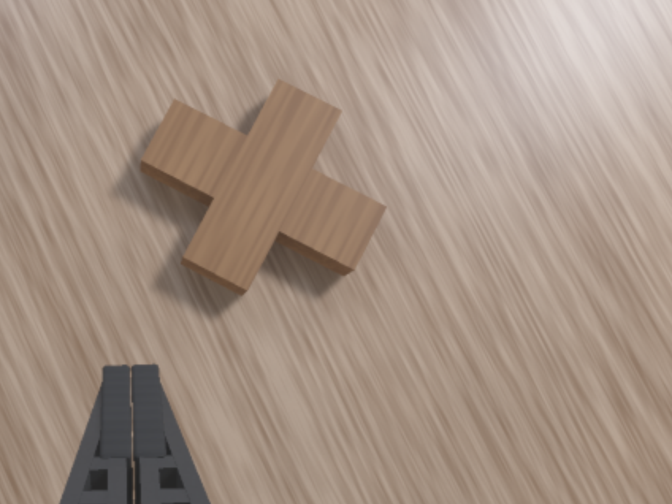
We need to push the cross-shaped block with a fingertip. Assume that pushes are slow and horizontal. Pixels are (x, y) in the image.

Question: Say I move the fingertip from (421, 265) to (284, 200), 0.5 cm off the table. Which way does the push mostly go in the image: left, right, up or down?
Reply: left

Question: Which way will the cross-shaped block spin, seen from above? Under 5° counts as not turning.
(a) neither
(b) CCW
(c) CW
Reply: a
